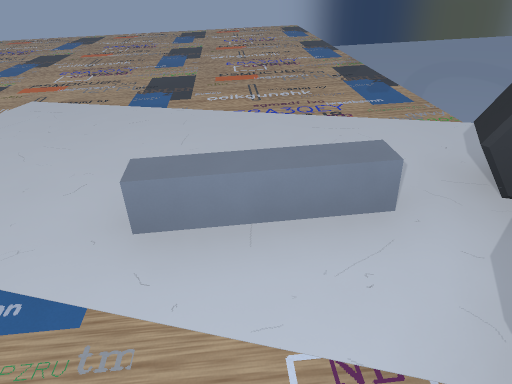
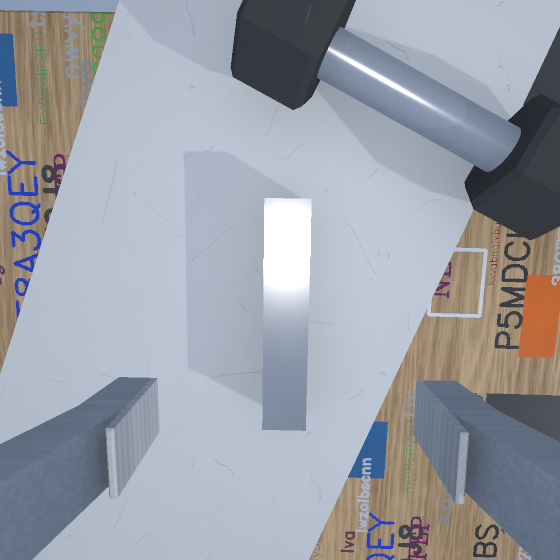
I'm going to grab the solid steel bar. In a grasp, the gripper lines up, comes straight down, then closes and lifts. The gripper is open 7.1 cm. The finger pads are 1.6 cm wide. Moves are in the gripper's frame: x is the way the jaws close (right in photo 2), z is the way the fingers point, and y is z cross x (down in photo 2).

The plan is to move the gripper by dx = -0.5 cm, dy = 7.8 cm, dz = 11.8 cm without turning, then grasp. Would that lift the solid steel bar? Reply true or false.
false

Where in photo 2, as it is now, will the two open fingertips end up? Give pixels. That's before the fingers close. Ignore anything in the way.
(219, 437) and (335, 439)

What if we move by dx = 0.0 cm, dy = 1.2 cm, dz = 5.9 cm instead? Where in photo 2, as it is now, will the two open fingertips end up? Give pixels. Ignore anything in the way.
(204, 369) and (368, 370)

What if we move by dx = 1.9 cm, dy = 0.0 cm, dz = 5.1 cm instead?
(245, 348) and (419, 350)

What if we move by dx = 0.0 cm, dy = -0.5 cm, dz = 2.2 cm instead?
(179, 361) and (393, 364)
